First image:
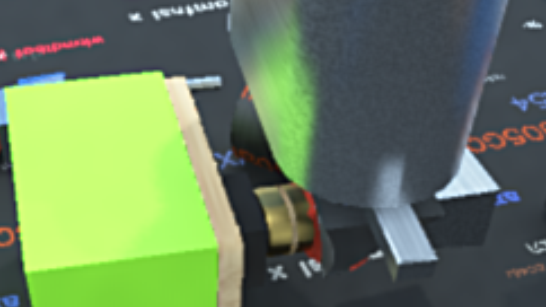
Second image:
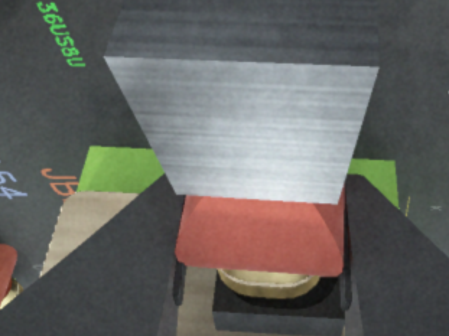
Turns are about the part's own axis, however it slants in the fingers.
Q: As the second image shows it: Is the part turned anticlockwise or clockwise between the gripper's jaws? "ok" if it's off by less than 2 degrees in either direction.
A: clockwise
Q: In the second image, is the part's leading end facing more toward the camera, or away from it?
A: away
